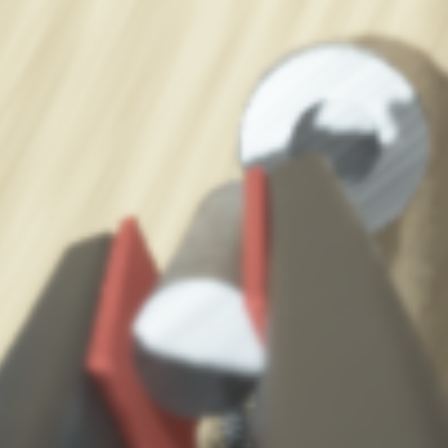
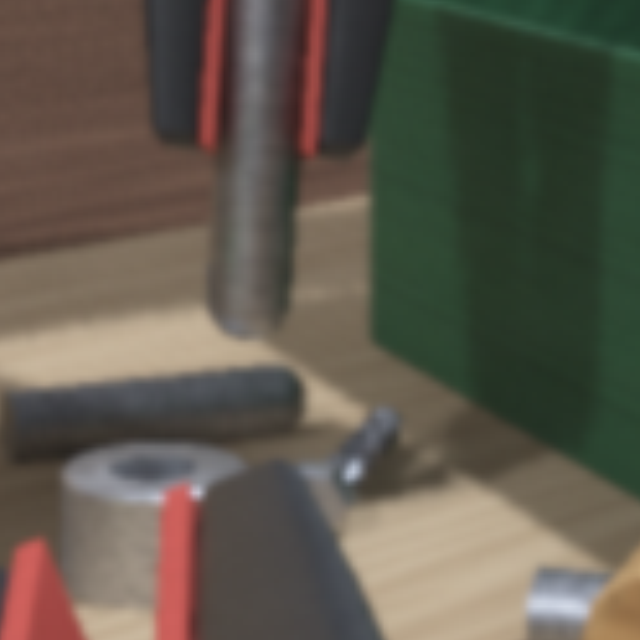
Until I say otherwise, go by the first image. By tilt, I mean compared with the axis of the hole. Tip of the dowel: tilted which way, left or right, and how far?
3.6° to the right
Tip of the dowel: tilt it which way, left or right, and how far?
3.6° to the left
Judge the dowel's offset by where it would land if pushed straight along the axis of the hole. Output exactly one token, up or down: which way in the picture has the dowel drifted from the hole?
down
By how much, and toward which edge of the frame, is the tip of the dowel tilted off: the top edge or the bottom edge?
2.9° toward the top edge
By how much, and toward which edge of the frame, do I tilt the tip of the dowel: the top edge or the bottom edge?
2.9° toward the bottom edge
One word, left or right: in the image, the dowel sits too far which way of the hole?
left
